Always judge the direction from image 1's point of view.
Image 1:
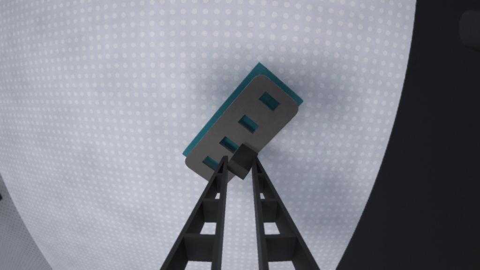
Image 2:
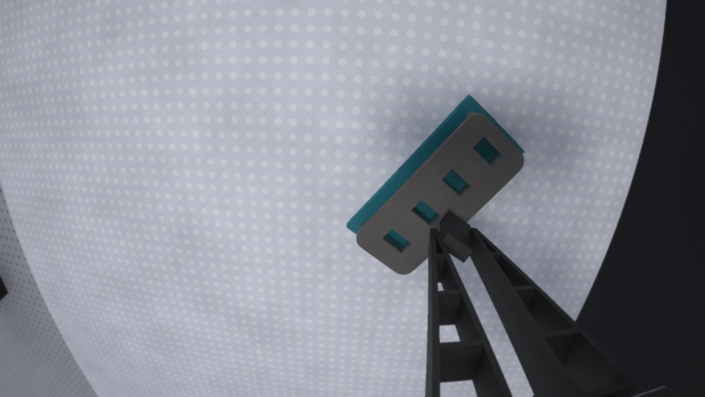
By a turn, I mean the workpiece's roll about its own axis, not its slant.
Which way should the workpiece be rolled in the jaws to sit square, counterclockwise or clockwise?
Counterclockwise
